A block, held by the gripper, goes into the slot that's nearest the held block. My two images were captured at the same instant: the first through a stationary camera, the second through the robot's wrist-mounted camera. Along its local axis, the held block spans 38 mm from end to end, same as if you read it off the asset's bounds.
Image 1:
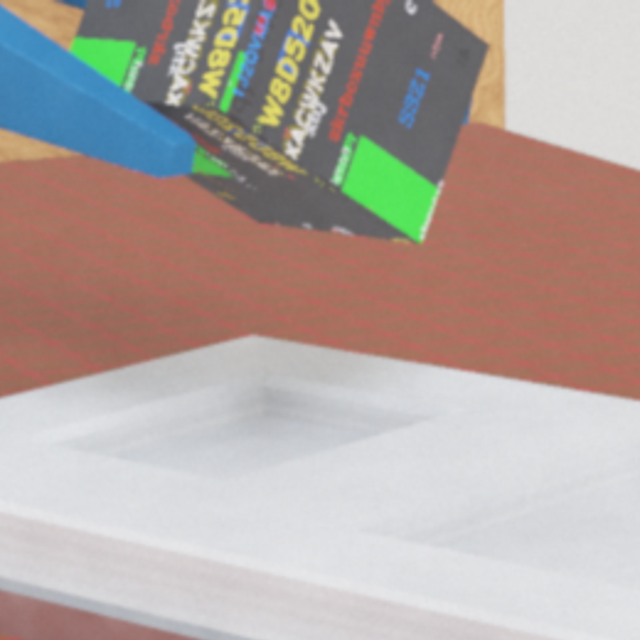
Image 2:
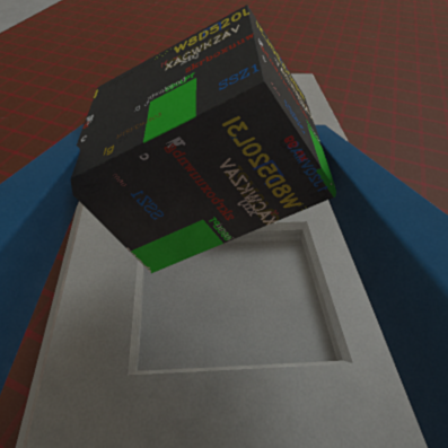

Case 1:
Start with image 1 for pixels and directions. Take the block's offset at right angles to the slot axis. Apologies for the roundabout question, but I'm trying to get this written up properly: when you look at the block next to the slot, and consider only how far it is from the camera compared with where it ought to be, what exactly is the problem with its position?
It's too close to the camera

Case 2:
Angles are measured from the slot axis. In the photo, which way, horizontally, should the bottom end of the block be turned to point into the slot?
Right

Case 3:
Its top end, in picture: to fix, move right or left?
left

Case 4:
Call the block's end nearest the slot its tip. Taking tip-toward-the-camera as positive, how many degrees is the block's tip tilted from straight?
23.8 degrees

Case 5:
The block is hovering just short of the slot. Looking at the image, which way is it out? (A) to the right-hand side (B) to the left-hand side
A

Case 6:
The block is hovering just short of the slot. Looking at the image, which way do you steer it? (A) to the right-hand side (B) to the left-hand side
B
